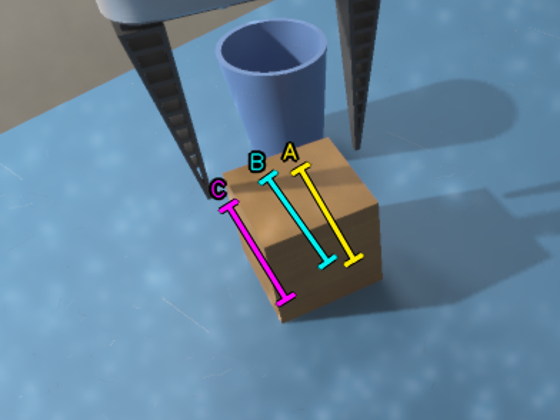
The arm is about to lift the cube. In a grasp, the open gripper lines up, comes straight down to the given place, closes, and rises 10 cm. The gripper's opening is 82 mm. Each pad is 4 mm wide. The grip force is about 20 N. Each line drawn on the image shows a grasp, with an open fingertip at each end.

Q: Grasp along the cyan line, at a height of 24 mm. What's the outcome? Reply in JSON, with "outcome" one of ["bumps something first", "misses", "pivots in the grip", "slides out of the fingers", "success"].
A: {"outcome": "bumps something first"}
